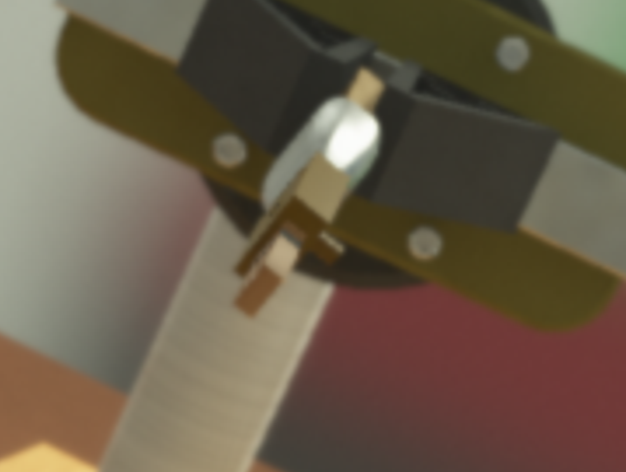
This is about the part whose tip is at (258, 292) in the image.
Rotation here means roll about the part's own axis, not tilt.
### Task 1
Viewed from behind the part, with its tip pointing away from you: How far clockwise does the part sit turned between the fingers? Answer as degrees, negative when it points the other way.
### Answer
-14
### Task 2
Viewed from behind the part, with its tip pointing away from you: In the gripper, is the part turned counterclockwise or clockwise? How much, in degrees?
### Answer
Counterclockwise, 14°
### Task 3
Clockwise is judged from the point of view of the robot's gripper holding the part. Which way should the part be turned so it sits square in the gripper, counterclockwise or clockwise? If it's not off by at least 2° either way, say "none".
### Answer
Clockwise
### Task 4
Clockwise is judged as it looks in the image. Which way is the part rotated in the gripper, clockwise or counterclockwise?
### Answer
Clockwise
